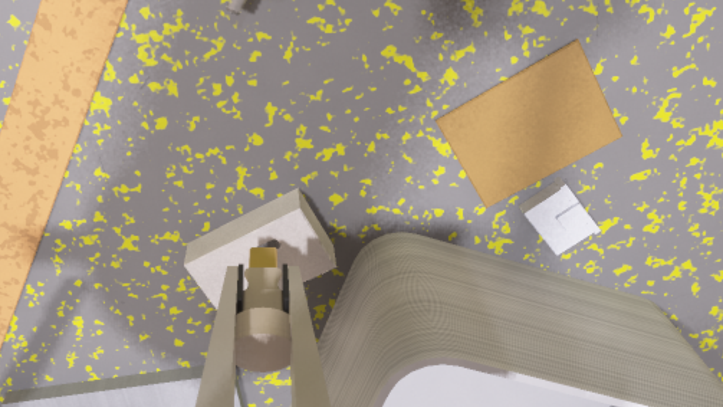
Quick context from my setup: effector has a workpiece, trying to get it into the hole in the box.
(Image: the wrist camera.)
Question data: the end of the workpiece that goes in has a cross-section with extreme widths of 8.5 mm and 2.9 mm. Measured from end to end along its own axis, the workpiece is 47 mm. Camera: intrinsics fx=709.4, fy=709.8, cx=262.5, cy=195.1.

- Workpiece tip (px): (263, 251)
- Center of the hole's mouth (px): (266, 249)
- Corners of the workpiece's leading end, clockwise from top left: (249, 247), (276, 247), (276, 255), (250, 255)
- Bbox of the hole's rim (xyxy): [251, 239, 280, 258]
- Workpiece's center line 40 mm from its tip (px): (262, 335)
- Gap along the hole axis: 8.0 mm
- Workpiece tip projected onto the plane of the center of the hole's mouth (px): (263, 237)
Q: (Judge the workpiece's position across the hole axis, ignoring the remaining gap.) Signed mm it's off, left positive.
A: 0.9 mm
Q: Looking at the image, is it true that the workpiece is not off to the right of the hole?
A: Yes
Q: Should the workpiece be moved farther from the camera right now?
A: Yes
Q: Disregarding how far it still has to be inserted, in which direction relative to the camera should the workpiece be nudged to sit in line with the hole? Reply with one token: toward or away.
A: away
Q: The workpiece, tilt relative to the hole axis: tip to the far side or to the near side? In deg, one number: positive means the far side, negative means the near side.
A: -0.5
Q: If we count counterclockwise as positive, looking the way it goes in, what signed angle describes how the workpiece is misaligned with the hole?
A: -29.7°
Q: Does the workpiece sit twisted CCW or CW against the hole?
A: It sits twisted 29.7° CW.
